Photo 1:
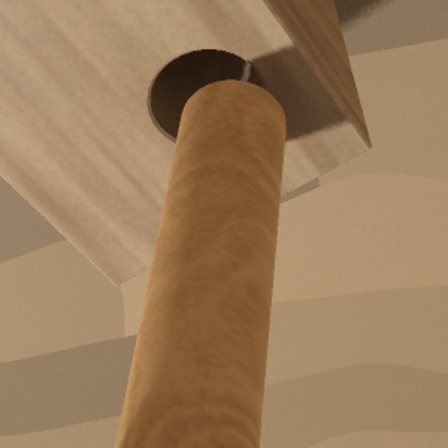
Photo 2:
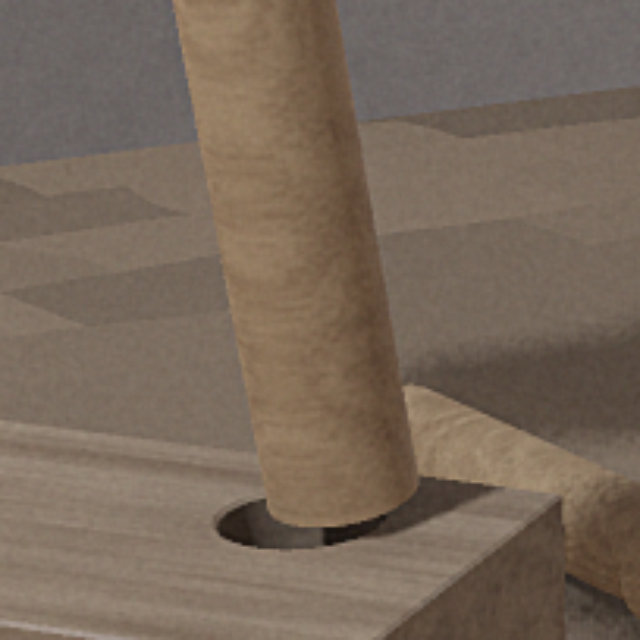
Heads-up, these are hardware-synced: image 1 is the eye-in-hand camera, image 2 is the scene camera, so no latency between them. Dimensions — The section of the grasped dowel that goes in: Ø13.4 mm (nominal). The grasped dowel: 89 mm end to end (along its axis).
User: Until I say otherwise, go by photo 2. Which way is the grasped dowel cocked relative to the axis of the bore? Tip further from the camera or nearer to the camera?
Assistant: further
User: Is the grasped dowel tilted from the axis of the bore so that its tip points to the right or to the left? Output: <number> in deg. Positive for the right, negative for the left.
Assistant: 7
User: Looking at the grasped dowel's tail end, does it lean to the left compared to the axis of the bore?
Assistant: yes
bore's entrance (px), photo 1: (207, 100)
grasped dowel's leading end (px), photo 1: (233, 125)
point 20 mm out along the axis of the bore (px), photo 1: (215, 200)
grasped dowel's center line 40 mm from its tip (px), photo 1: (200, 356)
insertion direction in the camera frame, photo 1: [-0.02, -0.71, 0.71]
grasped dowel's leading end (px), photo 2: (343, 492)
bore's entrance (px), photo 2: (299, 517)
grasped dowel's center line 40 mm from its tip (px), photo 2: (270, 84)
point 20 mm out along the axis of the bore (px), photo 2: (293, 308)
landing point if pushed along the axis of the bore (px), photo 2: (344, 517)
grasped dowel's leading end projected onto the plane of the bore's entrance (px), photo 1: (232, 114)
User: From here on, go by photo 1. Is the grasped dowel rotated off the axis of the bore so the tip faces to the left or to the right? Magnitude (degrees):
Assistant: right, 9 degrees
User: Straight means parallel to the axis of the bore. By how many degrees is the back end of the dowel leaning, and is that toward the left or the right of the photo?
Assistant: 9°, toward the left.
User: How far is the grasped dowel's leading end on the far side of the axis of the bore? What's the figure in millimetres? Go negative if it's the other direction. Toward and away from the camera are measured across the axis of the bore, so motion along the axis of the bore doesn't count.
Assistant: 2.5
